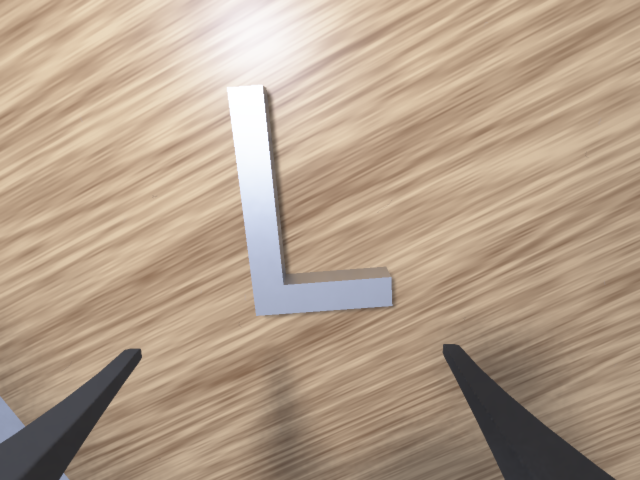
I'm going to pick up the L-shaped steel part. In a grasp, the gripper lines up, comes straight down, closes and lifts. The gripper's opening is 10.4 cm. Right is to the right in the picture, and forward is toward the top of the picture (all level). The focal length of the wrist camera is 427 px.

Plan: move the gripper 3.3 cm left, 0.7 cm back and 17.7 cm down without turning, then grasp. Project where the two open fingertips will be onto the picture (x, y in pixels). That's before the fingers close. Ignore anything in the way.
[193, 239] and [332, 237]

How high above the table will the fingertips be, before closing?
1.0 cm

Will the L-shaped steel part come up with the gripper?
Yes.
